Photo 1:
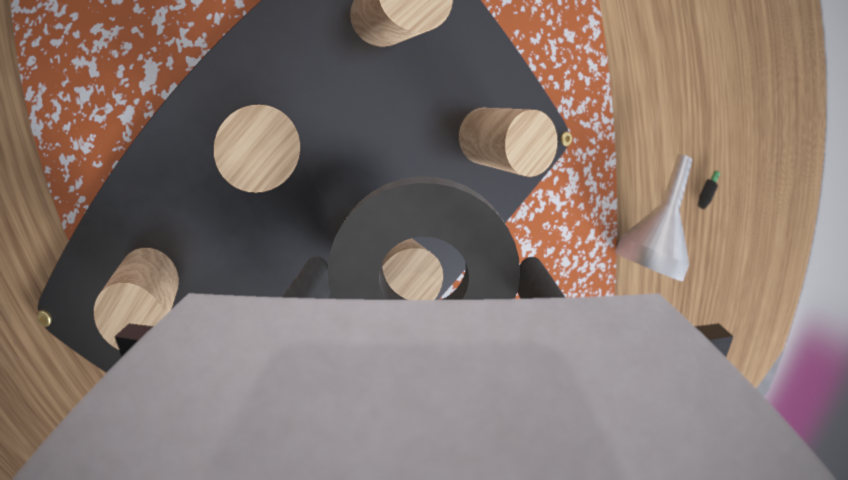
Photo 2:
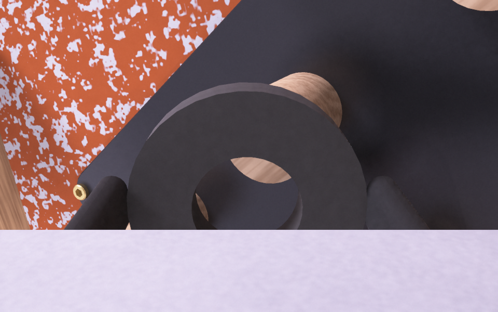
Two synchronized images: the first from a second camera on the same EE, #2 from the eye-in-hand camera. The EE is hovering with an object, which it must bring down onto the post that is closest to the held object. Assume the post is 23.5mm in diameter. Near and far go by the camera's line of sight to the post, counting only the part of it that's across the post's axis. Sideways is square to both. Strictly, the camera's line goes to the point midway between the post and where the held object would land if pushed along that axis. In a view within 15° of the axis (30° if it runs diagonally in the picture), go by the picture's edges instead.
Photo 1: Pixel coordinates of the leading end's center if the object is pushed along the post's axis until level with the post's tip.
[409, 253]
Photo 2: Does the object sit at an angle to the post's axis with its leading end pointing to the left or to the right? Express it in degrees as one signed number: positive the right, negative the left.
-24.2
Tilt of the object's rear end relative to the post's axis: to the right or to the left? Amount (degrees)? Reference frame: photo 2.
right, 24.2 degrees
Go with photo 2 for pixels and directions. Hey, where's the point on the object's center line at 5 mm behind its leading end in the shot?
[247, 200]
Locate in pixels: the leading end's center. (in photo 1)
[424, 265]
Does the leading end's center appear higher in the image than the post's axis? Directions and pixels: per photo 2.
no
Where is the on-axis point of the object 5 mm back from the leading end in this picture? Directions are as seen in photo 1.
[424, 272]
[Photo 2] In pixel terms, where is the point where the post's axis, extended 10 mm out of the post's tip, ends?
[248, 150]
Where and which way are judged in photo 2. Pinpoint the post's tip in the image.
[264, 139]
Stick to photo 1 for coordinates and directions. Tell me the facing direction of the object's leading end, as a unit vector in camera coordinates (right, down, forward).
[0.00, -0.32, 0.95]
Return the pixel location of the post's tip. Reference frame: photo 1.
[410, 282]
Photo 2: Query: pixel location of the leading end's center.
[247, 192]
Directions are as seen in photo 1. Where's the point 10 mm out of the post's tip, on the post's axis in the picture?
[423, 295]
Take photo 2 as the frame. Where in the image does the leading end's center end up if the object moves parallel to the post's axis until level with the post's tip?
[264, 176]
